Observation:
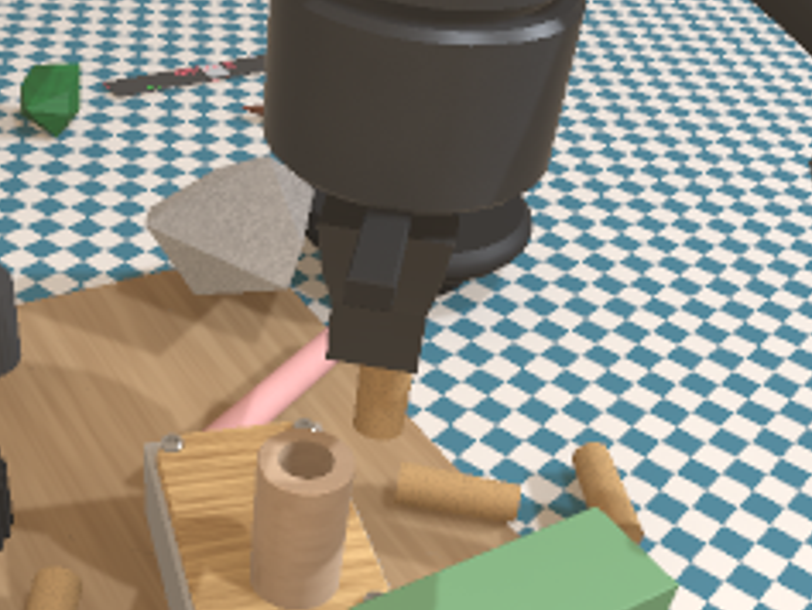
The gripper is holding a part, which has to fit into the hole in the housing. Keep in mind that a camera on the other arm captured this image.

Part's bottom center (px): (378,426)
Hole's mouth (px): (306,459)
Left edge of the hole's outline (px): (277,456)
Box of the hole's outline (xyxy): [277, 440, 334, 479]
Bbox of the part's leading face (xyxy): [353, 413, 402, 440]
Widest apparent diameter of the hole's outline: 57 px
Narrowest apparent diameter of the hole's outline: 38 px
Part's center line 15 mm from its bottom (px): (386,373)
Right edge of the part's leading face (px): (402,429)
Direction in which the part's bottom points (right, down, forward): [-0.10, 0.82, 0.57]
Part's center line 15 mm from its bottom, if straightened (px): (385,378)
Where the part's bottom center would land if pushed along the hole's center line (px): (377,429)
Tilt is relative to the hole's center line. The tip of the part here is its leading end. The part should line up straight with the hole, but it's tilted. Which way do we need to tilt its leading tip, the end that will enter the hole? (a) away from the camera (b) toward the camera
a
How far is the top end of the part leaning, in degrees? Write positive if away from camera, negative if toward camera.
+8°
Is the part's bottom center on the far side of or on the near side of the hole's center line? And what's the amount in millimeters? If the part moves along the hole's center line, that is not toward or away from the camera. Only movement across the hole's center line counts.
Far side, 14 mm
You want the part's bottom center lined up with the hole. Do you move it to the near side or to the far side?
Near side
